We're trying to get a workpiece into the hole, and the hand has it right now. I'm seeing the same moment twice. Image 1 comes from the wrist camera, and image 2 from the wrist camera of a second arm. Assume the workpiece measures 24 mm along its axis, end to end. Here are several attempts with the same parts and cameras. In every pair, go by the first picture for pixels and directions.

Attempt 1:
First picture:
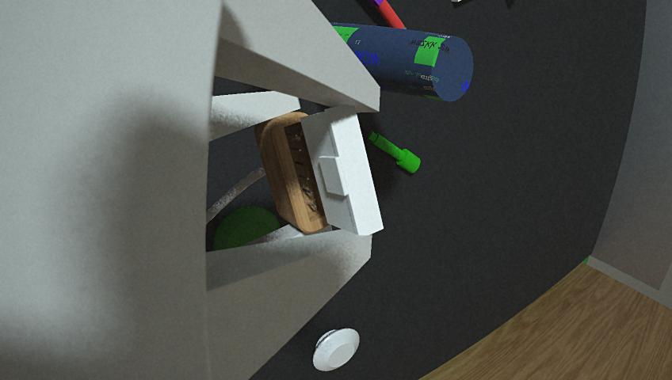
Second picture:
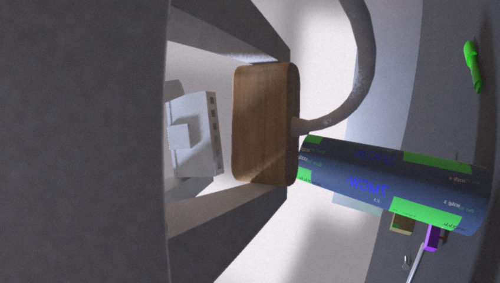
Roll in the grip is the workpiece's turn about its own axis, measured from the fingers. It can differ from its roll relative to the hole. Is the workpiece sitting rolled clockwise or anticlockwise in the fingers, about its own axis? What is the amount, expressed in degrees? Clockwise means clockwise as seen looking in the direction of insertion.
Anticlockwise, 19.8 degrees
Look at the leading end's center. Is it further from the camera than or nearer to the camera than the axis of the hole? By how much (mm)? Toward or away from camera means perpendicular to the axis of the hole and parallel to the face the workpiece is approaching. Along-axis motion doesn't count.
Nearer, 1.4 mm
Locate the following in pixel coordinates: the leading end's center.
(324, 168)
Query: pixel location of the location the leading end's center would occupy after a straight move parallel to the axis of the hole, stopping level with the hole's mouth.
(307, 162)

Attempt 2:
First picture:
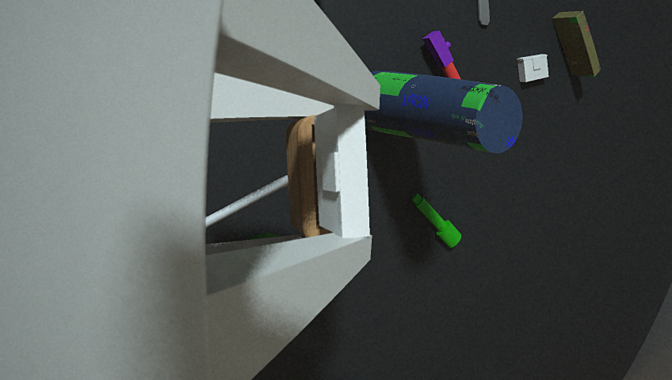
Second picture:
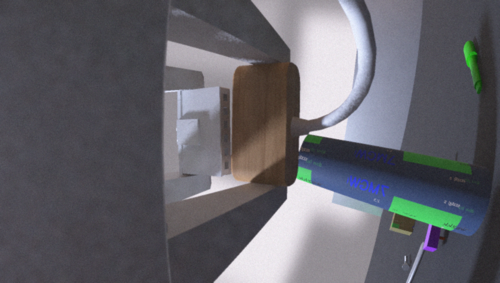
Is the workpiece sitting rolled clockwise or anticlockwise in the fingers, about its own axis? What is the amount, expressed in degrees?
Anticlockwise, 6.0 degrees
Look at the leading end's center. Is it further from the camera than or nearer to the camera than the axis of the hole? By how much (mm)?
Nearer, 2.0 mm
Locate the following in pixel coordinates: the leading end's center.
(327, 170)
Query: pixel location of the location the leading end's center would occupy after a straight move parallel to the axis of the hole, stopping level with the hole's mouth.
(321, 169)
